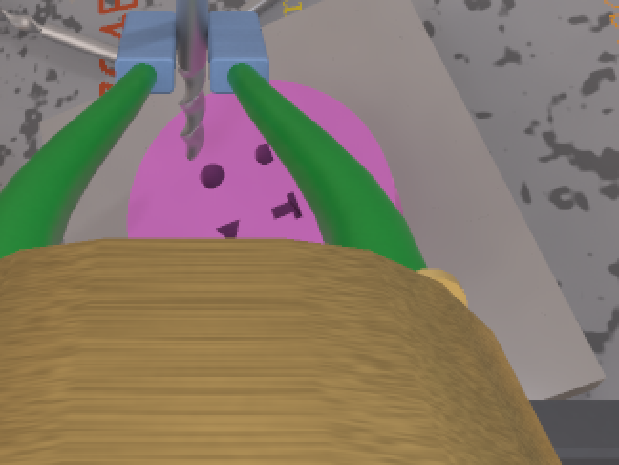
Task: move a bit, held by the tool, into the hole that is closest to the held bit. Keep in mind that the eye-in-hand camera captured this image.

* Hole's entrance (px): (211, 175)
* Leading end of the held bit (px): (191, 149)
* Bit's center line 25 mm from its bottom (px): (191, 107)
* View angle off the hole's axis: 24 degrees
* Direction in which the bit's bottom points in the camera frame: [0.00, 0.53, 0.85]
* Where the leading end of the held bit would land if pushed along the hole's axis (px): (202, 161)
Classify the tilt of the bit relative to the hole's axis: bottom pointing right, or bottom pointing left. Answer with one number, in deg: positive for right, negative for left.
-18
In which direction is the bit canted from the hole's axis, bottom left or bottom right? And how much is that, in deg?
Left, 18 degrees
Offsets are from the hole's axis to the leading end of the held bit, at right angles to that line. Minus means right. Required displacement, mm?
-3 mm
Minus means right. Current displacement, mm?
3 mm
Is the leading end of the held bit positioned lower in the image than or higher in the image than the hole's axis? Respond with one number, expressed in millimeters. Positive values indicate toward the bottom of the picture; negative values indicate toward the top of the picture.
-5
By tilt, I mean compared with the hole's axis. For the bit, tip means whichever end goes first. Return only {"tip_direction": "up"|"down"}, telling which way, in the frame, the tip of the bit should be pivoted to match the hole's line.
{"tip_direction": "up"}
